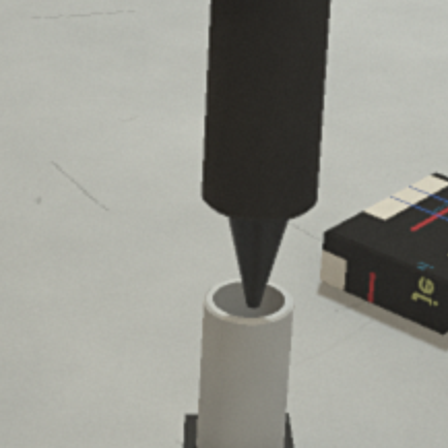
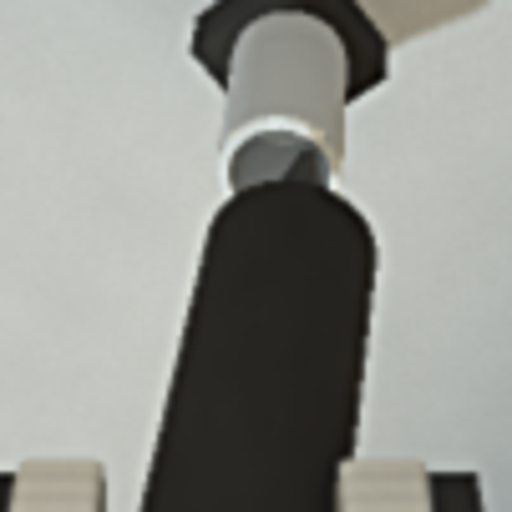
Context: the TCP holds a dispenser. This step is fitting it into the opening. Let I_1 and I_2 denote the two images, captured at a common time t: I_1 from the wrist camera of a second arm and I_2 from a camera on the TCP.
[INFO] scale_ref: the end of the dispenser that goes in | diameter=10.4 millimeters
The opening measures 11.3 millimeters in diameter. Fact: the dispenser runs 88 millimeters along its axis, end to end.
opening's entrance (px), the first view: (249, 299)
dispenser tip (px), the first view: (253, 305)
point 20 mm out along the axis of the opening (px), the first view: (256, 183)
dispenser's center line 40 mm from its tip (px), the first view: (267, 55)
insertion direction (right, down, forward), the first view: [-0.08, 0.94, 0.34]
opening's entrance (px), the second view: (279, 174)
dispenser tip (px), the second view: (307, 158)
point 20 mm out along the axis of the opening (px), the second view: (270, 273)
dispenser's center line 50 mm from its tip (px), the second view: (253, 463)
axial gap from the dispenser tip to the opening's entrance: 1 mm
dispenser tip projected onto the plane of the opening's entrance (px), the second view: (308, 152)
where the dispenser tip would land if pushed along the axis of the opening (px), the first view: (252, 313)

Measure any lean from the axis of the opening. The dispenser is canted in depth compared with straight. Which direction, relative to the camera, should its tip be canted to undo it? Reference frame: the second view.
Away from the camera

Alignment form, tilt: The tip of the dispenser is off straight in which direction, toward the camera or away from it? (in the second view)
The tip is off straight by 3° toward the camera.

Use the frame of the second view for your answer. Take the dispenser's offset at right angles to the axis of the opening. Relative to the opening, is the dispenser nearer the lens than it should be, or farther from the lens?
Nearer

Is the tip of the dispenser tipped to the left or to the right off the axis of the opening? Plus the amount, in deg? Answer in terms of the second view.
right, 3°

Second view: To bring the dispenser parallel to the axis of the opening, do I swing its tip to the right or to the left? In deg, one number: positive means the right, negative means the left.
-3
